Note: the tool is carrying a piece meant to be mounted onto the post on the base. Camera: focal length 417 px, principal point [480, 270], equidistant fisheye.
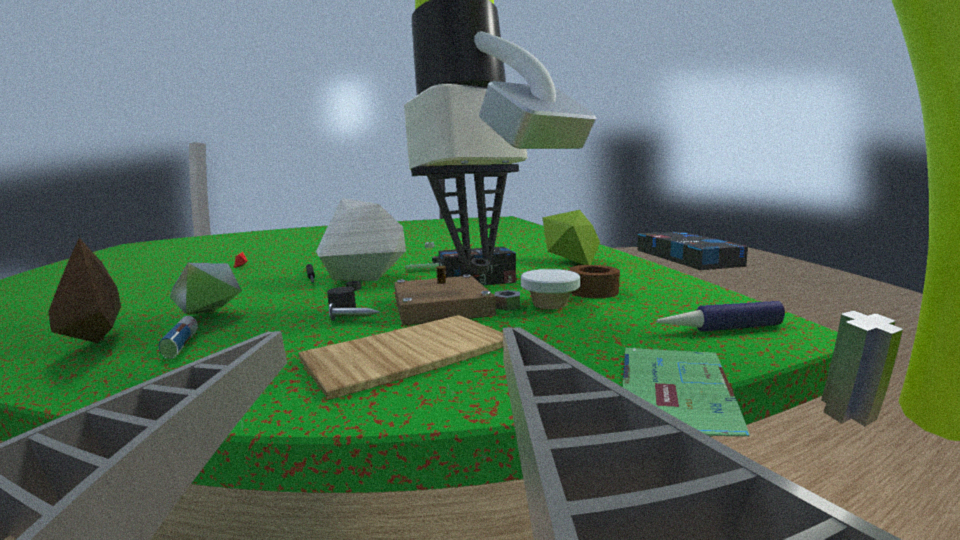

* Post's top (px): [440, 266]
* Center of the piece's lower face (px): [479, 270]
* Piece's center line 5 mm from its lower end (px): [480, 264]
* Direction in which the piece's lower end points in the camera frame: [-0.13, 0.89, 0.44]
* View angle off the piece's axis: 64°
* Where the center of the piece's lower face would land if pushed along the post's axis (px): [479, 273]
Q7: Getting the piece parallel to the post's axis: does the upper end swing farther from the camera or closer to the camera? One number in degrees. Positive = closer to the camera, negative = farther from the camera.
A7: -15
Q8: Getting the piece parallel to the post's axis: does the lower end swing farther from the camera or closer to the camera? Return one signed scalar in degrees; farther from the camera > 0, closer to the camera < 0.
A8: -15
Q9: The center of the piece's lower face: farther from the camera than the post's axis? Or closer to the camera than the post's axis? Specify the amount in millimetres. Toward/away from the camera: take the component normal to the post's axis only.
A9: Unclear from this view: somewhere between 39.0 mm closer and 22.0 mm closer. A closer look or another angle would help.
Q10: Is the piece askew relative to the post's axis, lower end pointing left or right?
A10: Left
